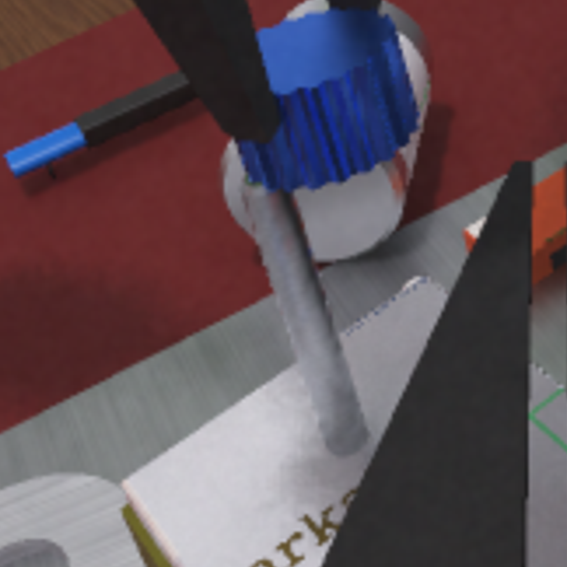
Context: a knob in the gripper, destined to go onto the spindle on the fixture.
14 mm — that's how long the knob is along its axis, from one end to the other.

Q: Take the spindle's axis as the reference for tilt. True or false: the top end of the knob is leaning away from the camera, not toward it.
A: True
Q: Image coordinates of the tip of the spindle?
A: (261, 175)
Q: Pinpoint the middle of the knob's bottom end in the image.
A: (332, 139)
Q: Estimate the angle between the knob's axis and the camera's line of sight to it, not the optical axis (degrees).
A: 63
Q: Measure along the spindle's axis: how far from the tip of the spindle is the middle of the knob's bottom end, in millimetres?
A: 3.6 mm
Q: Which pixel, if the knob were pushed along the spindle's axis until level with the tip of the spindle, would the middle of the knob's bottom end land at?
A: (338, 160)
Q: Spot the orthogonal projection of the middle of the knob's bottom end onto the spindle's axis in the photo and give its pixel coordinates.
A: (255, 154)
